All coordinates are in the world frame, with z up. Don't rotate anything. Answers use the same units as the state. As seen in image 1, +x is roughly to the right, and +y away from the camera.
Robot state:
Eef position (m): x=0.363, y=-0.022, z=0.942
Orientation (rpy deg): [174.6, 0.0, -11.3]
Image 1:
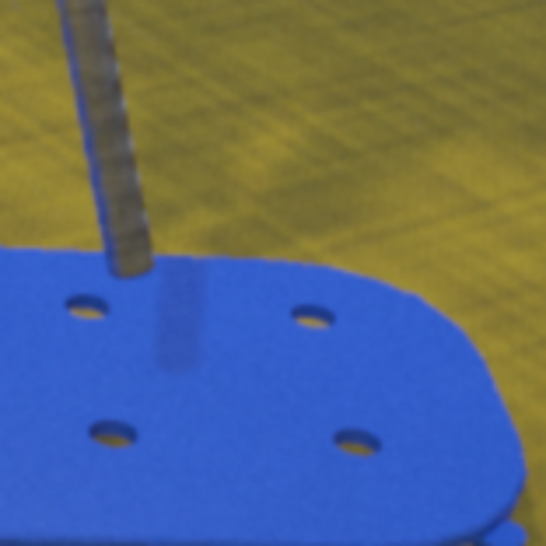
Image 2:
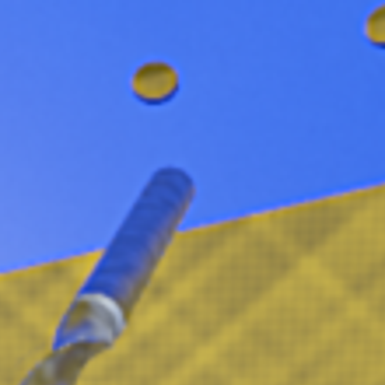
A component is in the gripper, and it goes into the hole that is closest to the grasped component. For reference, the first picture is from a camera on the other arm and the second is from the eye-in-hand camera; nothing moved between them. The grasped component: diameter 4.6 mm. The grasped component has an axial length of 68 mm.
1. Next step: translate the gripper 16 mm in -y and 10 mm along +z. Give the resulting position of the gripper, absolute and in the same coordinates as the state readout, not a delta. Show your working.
Now at x=0.363, y=-0.022, z=0.942
Move by x=0.000, y=-0.016, z=0.010
x: 0.363 + 0.000 = 0.363
y: -0.022 - 0.016 = -0.038
z: 0.942 + 0.010 = 0.952
=> x=0.363, y=-0.038, z=0.952
